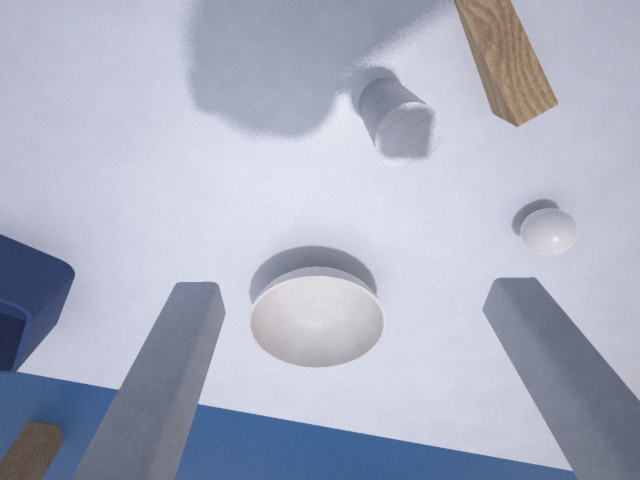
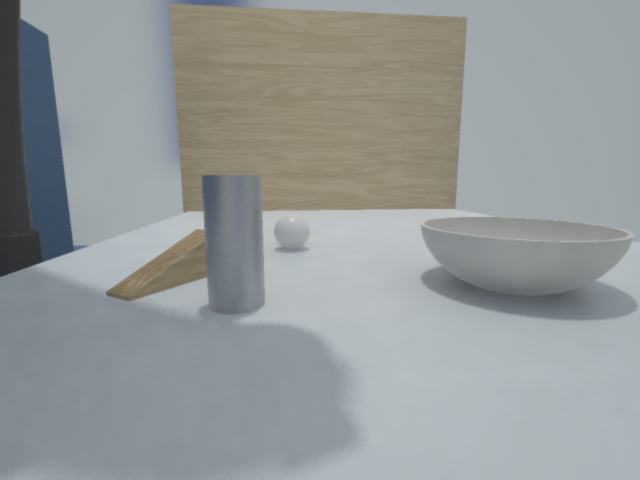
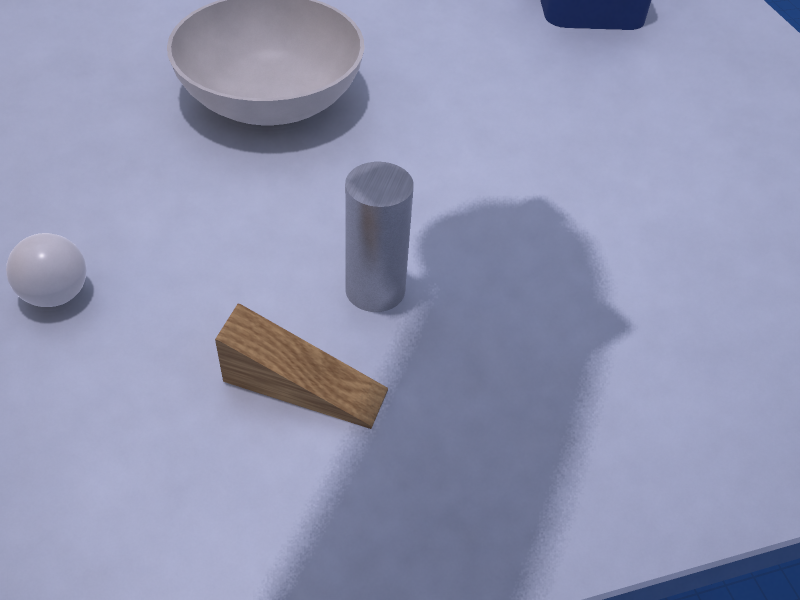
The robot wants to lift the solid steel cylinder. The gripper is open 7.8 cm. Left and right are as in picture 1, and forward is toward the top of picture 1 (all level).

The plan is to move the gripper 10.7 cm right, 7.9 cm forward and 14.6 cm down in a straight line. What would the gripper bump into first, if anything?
Nothing
